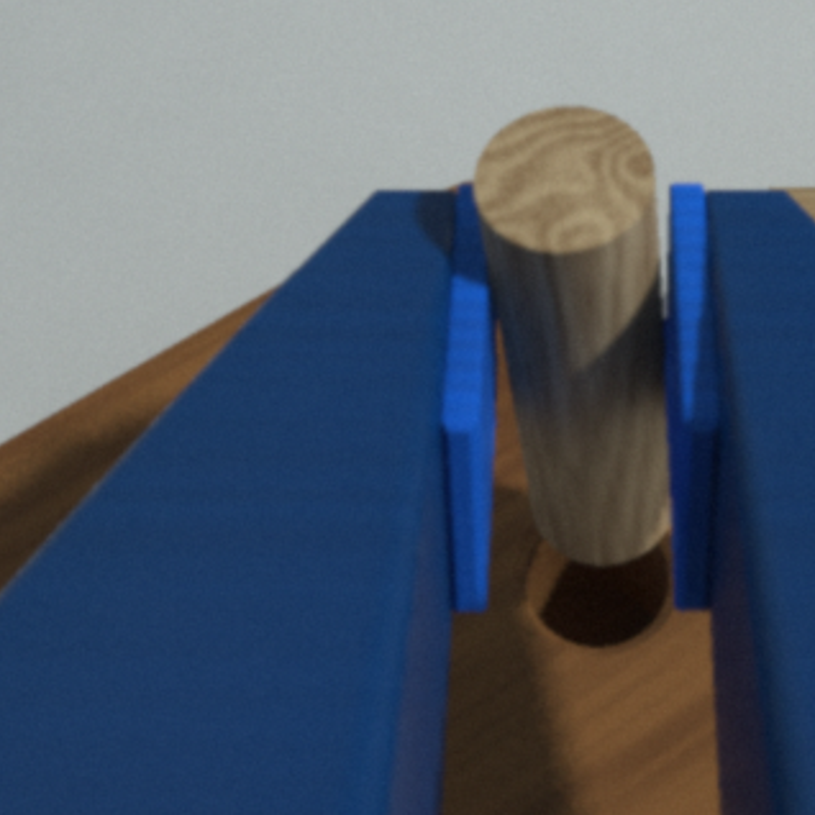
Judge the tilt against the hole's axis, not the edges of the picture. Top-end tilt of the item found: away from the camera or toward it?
The top end is tilted 4.3° away from the camera.

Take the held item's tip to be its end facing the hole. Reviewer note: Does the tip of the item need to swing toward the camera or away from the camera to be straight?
The tip needs to swing 4.3° away from the camera.

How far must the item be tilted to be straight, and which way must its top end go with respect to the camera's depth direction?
4.3 degrees, top end toward the camera

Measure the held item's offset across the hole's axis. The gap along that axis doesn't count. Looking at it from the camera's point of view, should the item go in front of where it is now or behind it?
front

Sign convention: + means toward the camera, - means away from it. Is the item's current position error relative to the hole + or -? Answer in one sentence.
The error is -.

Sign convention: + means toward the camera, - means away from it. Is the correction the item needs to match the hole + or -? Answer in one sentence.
The correction is +.

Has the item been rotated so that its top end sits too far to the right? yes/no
no

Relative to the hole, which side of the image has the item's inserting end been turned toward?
Right

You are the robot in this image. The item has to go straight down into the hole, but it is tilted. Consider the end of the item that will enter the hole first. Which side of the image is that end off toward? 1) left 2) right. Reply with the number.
2
